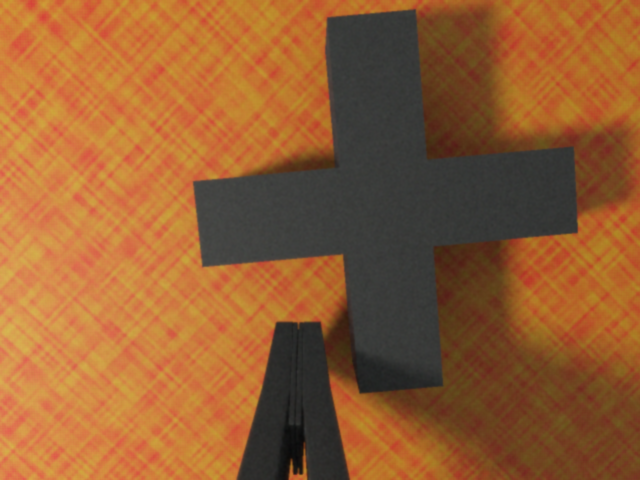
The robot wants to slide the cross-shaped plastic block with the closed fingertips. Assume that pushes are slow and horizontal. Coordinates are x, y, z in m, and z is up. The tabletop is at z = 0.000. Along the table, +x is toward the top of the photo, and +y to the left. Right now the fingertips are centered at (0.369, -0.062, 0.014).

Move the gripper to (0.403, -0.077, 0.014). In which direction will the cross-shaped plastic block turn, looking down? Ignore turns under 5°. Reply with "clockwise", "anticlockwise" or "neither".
neither
